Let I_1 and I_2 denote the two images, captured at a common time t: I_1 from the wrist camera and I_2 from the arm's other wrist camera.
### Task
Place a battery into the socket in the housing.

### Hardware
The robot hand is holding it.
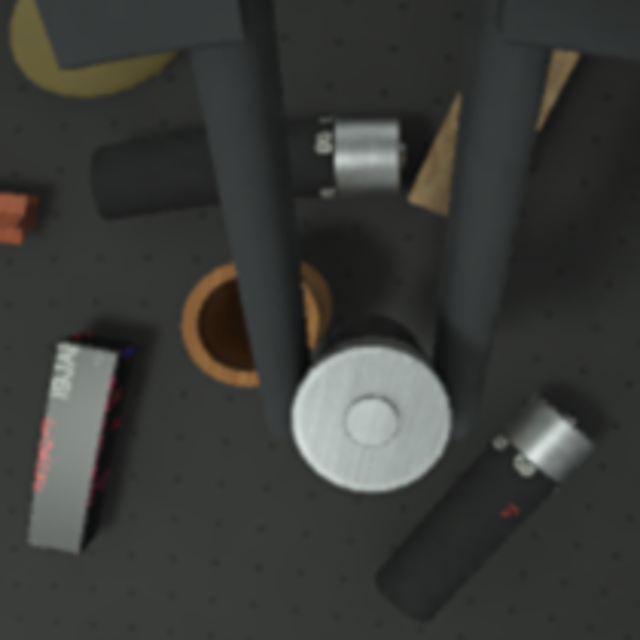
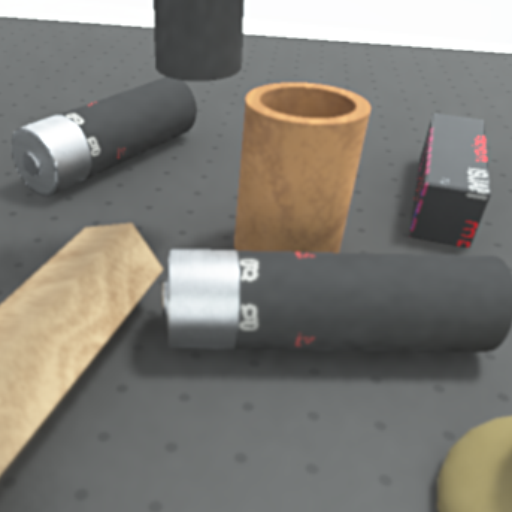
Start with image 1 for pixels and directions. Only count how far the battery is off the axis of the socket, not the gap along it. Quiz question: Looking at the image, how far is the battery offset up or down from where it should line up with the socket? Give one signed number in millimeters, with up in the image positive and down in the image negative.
-9 mm
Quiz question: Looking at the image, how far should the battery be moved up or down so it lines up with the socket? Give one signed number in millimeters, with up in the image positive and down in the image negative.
+9 mm
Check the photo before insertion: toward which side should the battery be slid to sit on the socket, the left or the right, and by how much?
The left, 26 mm
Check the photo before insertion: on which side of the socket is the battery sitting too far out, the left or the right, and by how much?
The right, 26 mm
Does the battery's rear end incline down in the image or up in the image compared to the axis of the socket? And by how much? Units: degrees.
2° up
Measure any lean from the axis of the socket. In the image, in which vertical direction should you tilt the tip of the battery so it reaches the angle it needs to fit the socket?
Up
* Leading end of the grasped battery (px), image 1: (371, 360)
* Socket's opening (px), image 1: (249, 324)
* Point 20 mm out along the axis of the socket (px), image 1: (232, 335)
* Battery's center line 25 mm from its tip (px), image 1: (371, 375)
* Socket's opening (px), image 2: (307, 101)
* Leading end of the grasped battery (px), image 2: (198, 68)
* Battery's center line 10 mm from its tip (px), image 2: (198, 22)
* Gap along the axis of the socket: 4 mm
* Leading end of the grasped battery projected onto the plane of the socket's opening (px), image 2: (198, 86)
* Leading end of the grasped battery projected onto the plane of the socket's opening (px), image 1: (372, 357)
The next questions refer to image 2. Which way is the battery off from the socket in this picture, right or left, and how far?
Left, 27 mm
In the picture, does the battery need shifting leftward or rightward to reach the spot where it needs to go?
It needs shifting rightward.
